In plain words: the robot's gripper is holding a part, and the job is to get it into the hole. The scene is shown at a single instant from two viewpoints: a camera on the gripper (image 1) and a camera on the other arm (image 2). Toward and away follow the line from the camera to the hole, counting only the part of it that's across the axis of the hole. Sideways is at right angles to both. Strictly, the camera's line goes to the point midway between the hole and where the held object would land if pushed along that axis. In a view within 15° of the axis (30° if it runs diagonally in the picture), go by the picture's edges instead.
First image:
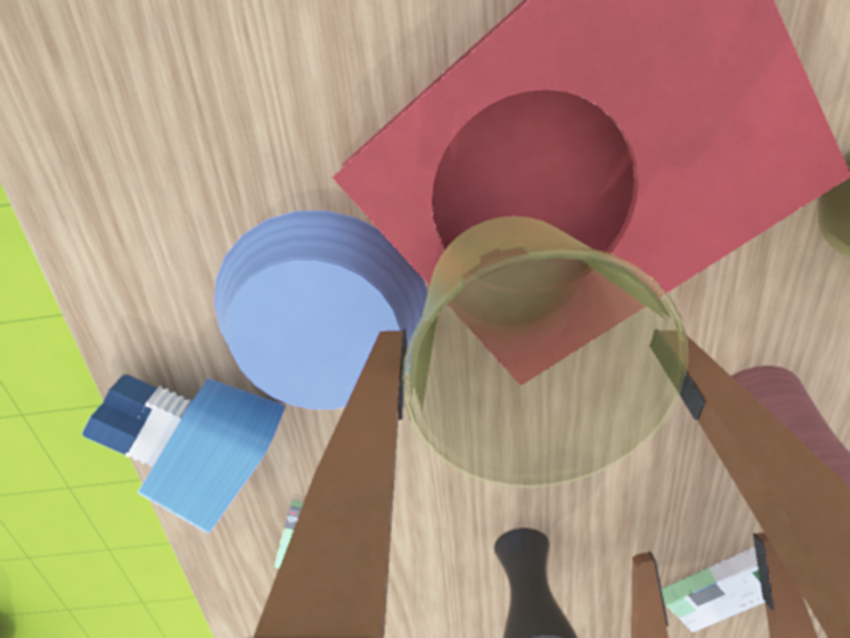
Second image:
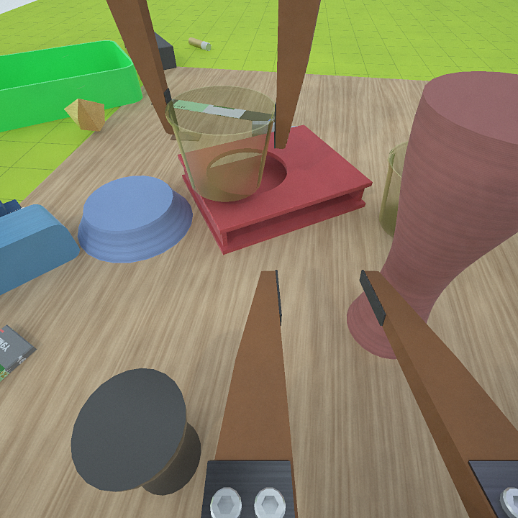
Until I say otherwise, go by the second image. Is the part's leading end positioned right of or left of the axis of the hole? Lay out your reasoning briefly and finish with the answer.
Leading end at (226, 179), hole at (246, 169)
Gap along the axis ≈ 7.5 mm
Pushed straight in, it lands at (227, 188)
Its miss has a component of 20.9 px left
Scale that way ≈ 1.41 px/mm
Offset = 20.9 / 1.41 = 14.8 mm
Answer: left
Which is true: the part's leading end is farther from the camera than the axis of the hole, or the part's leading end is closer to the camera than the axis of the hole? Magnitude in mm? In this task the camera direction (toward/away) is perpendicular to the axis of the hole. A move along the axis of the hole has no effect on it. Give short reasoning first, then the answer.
The second image: leading end at (226, 179), hole at (246, 169)
The first image: leading end at (507, 292), hole at (534, 201)
Let g be the gap along the axis, d the offset away from the second image's camera, and s the offset to the right in the second image
s ≈ -14.8 mm
In the second image it looks -6.0 mm out along the axis: 0.84 g + 0.55 d + 0.02 s = -6.0
In the first image it looks 17.4 mm out along the axis: 0.33 g - 0.89 d + 0.31 s = 17.4
Solving: g = 7.6 mm, d = -21.9 mm
Answer: closer, 21.9 mm
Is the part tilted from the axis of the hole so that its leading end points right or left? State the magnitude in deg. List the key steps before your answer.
Leading end at (226, 179)
30 mm back along its center line: (223, 136)
If it were straight, that would be at (222, 136)
The difference has a component of 1.5 px right
At about 1.69 px/mm, that's 1.5 / 1.69 = 0.9 mm
Its back end leans asin(0.9 / 30) = 2° that way, so its leading end points left
Answer: left, 2°
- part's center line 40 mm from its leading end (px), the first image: (537, 365)
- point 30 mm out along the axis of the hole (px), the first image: (557, 235)
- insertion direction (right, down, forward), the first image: [0.00, -0.46, 0.89]
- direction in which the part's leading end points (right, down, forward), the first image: [-0.03, -0.45, 0.89]
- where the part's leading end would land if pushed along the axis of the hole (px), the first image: (504, 281)
